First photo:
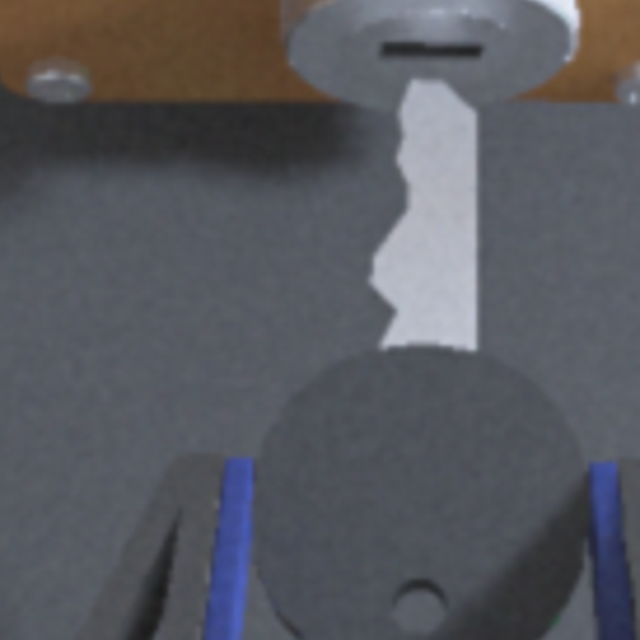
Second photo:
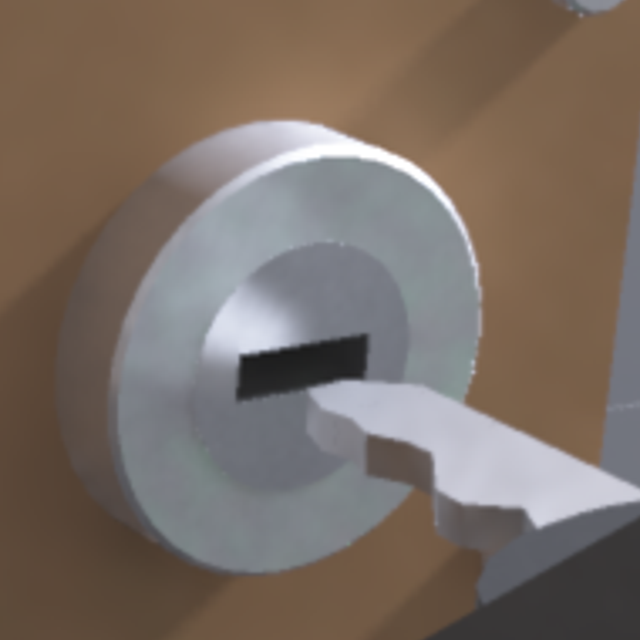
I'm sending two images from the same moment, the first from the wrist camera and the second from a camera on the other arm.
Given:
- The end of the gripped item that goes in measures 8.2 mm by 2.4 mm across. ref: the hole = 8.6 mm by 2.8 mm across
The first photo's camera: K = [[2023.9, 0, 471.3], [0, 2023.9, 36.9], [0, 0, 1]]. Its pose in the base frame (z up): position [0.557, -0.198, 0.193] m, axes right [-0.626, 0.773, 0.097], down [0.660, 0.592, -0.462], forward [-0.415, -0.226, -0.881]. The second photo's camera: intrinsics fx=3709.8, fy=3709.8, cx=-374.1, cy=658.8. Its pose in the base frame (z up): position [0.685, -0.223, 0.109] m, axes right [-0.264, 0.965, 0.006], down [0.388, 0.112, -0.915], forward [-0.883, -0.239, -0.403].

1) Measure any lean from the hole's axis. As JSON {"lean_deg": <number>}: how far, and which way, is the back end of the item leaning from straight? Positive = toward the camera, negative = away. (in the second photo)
{"lean_deg": 3}
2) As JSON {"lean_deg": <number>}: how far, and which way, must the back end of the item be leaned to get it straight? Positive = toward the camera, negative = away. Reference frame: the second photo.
{"lean_deg": -3}
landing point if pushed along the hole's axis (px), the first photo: (425, 56)
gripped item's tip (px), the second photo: (325, 405)
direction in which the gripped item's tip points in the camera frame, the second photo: [-0.40, -0.34, 0.85]
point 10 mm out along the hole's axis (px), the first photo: (435, 159)
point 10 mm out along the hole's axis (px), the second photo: (415, 424)
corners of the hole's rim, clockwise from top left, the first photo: (380, 42), (484, 43), (480, 58), (378, 57)
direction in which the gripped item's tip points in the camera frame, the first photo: [0.00, -0.87, 0.50]
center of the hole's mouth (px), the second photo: (302, 367)
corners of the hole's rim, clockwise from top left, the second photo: (238, 354), (369, 332), (364, 380), (234, 403)
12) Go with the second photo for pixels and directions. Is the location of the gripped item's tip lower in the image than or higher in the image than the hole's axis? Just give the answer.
lower
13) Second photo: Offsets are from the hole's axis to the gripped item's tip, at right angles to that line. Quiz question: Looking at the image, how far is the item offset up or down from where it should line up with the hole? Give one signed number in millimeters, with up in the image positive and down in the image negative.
-1.3 mm
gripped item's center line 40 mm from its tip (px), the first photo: (419, 563)
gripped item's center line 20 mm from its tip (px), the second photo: (551, 519)
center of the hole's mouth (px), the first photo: (431, 50)
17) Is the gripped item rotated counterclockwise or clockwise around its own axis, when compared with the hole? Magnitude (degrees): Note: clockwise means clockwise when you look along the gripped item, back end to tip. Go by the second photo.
counterclockwise, 4°
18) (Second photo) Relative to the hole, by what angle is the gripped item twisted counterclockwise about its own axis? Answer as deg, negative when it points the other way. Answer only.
+4
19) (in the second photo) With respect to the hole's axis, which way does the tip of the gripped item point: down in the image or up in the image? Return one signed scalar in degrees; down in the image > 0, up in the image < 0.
0
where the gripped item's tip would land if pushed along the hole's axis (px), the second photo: (294, 389)
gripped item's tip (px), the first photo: (426, 87)
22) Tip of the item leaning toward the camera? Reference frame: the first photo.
No
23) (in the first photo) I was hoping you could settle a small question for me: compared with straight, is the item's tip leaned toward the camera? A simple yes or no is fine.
No
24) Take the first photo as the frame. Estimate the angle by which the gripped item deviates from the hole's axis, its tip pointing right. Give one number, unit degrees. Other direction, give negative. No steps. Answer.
+2
